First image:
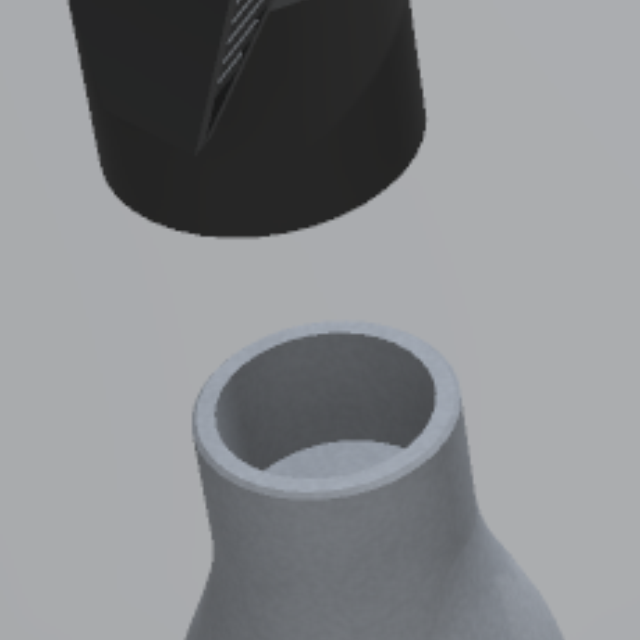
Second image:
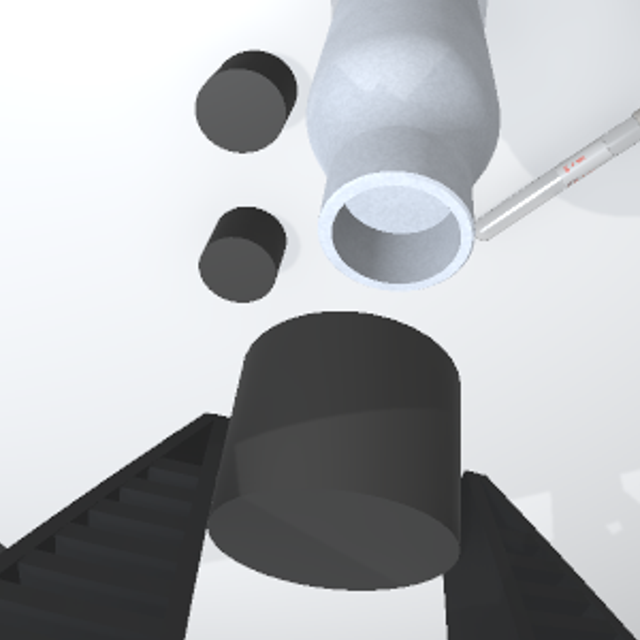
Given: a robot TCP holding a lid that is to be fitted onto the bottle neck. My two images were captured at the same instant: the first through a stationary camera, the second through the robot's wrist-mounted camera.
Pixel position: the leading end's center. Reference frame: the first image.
[262, 136]

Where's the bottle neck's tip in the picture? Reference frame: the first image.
[325, 404]

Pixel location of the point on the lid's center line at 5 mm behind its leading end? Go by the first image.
[255, 93]

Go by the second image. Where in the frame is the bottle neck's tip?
[396, 237]

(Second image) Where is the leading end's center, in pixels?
[350, 385]

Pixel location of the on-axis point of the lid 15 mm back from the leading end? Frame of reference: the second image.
[340, 478]

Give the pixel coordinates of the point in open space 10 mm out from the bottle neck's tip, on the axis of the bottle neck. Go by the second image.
[393, 279]

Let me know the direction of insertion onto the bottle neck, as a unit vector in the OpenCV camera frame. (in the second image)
[0.10, -0.85, 0.52]

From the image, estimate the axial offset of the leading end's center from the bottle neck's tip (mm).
28.6

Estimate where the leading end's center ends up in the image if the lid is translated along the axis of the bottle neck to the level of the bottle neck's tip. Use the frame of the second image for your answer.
[365, 250]

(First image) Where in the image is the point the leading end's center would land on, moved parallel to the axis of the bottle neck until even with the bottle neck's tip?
[301, 369]

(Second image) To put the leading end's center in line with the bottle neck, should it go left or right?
right

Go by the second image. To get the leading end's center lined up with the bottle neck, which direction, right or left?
right

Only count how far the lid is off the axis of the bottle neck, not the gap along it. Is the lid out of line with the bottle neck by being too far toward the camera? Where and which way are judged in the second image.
No

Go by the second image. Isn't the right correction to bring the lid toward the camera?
Yes
